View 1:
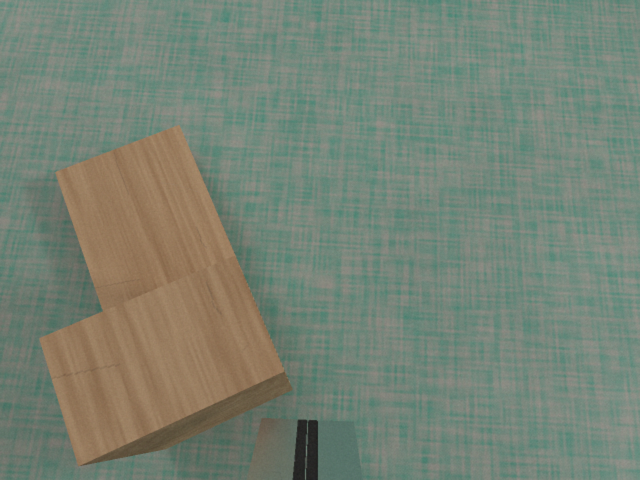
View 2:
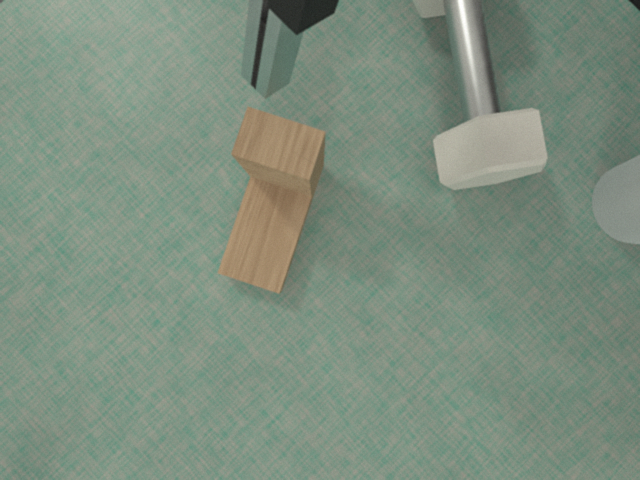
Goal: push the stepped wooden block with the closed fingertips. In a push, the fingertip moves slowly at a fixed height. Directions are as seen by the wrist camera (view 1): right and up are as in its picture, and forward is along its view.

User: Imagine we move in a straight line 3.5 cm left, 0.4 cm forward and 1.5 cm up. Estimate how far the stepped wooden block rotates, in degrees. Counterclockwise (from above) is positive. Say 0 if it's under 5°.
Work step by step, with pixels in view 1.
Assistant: The push goes from (305, 463) to (149, 386).
In view 1, it goes mostly left.
The center of mass is at (178, 315). Projected to the push's height, it's at (138, 281).
The push's line passes below the center of mass.
Pushing left, below the center of mass, turns it clockwise.
Answer: -17
